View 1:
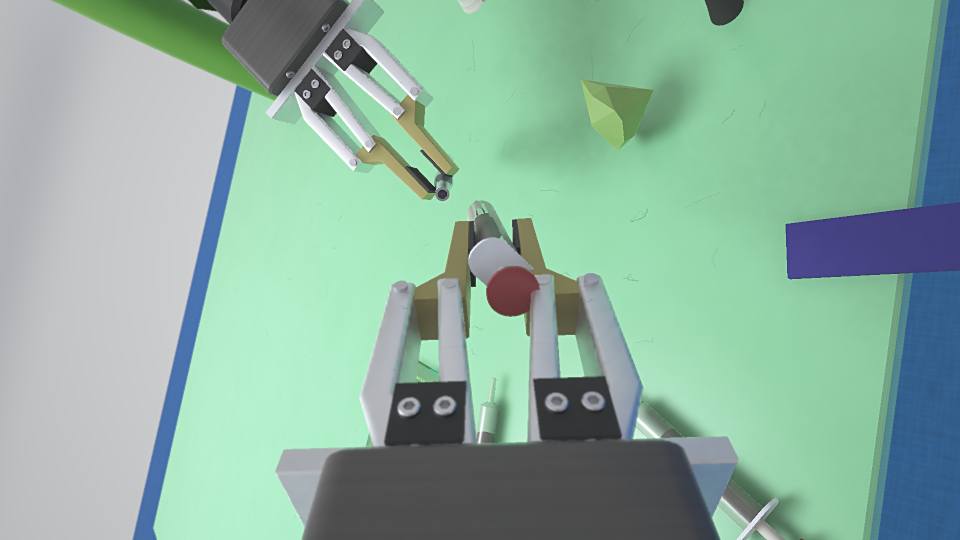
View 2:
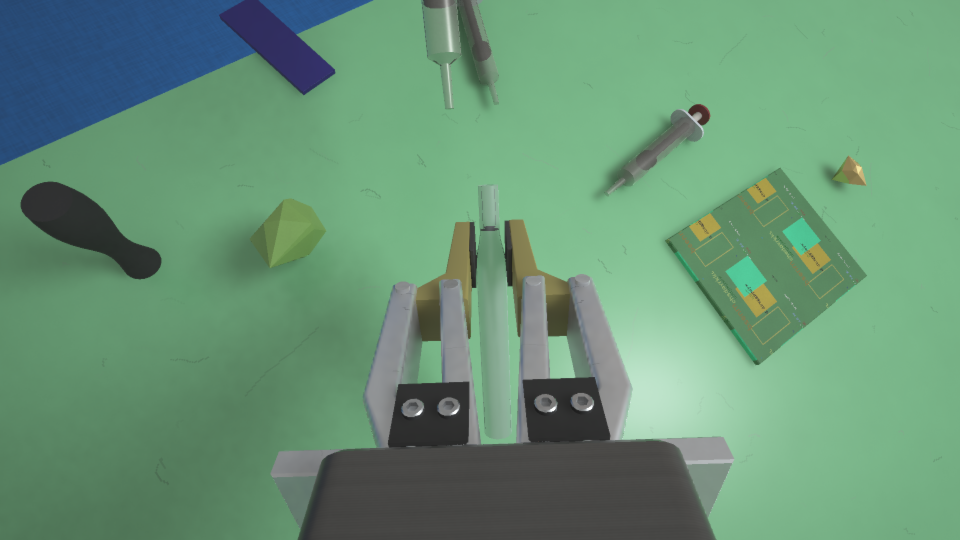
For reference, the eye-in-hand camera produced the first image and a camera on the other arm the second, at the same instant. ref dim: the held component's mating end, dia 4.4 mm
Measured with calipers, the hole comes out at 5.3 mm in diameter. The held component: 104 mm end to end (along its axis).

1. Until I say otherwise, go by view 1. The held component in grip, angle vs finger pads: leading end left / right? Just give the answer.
left
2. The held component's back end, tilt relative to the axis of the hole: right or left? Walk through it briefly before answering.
Leading end at (476, 203)
50 mm back along its center line: (489, 235)
If it were straight, that would be at (481, 235)
The difference has a component of 7.8 px right
At about 2.48 px/mm, that's 7.8 / 2.48 = 3.1 mm
Its back end leans asin(3.1 / 50) = 4° that way, so its leading end points left
Answer: right
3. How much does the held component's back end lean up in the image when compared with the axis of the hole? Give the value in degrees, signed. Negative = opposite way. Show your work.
Leading end at (476, 203)
50 mm back along its center line: (489, 235)
If it were straight, that would be at (481, 235)
The difference has a component of 0.0 px down in the image
At about 2.37 px/mm, that's 0.0 / 2.37 = 0.0 mm
Its back end leans asin(0.0 / 50) = 0° that way
Answer: 0
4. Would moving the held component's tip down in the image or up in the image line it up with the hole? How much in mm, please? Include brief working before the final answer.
Leading end at (476, 203), hole at (442, 194)
Gap along the axis ≈ 30.0 mm
Pushed straight in, it lands at (474, 190)
Its miss has a component of 3.6 px up in the image
Scale that way ≈ 1.76 px/mm
Offset = 3.6 / 1.76 = 2.0 mm
Answer: 2.0 mm down
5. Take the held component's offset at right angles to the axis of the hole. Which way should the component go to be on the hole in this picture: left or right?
left
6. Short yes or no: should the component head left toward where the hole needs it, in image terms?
Yes
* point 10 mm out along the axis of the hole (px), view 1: (441, 198)
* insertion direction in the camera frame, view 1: [-0.05, -0.38, 0.92]
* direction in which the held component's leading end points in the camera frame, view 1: [-0.11, -0.38, 0.92]
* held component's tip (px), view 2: (449, 108)
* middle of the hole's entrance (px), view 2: (487, 185)
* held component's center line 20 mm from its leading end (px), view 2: (444, 55)
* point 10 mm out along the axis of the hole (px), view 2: (486, 158)
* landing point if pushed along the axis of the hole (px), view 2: (454, 184)
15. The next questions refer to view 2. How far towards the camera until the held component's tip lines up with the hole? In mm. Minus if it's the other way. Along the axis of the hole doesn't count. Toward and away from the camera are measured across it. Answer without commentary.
12.0
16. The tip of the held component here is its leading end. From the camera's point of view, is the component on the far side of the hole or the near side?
The far side
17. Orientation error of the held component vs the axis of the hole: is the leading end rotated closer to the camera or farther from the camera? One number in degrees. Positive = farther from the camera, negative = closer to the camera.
-3
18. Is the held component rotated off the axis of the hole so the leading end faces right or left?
right
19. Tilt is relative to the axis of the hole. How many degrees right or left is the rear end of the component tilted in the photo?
2° left.
